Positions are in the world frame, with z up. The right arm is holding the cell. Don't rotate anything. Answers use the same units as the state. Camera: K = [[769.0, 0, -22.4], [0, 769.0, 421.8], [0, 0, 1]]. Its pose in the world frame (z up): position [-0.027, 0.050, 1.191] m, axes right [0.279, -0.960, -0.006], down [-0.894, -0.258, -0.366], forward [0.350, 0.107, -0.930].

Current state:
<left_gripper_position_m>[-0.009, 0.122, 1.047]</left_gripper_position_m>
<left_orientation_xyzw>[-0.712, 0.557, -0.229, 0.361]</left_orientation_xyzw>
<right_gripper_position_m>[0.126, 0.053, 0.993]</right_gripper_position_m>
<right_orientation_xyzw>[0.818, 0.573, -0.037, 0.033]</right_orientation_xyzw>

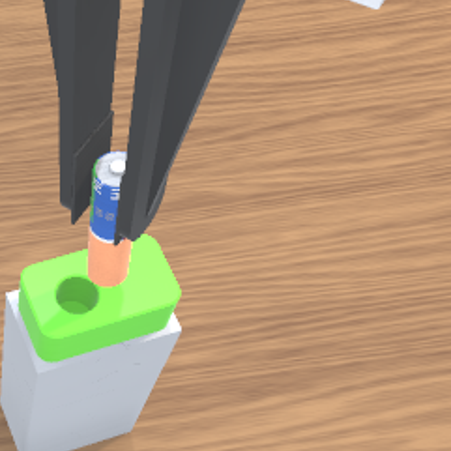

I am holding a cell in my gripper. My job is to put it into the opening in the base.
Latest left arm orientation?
[-0.712, 0.557, -0.229, 0.361]
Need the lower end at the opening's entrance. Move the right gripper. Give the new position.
[0.120, 0.061, 0.983]
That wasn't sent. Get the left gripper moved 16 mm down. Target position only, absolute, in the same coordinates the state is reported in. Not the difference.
[-0.009, 0.122, 1.031]
